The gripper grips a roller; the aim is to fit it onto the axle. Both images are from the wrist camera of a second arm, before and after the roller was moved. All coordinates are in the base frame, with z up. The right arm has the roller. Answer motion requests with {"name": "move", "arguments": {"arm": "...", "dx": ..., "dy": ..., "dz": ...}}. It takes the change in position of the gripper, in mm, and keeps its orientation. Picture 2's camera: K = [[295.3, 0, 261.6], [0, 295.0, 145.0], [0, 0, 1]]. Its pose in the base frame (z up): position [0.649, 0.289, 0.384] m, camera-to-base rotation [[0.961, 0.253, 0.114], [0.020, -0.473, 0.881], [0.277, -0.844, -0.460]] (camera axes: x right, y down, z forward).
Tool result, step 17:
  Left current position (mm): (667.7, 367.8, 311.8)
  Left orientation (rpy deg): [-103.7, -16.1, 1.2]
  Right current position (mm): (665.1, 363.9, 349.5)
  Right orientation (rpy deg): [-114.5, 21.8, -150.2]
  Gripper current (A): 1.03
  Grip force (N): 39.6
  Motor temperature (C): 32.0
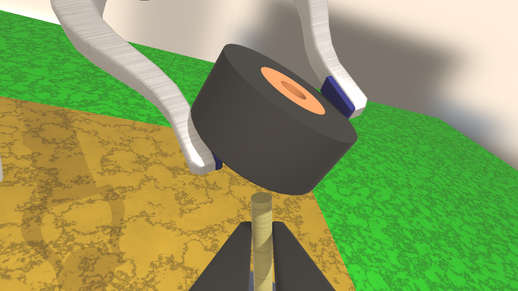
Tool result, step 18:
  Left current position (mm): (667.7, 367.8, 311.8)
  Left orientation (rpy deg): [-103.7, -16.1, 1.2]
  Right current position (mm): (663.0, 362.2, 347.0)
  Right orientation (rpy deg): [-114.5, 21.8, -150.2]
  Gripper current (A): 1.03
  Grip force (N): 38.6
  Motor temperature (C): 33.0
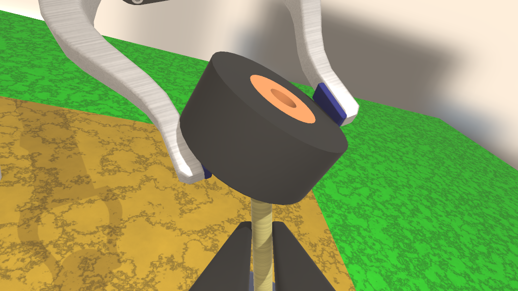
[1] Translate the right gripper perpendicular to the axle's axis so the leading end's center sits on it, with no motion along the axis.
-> {"name": "move", "arguments": {"arm": "right", "dx": 3.7, "dy": 1.7, "dz": 1.0}}
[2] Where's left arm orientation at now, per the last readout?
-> [-103.7, -16.1, 1.2]
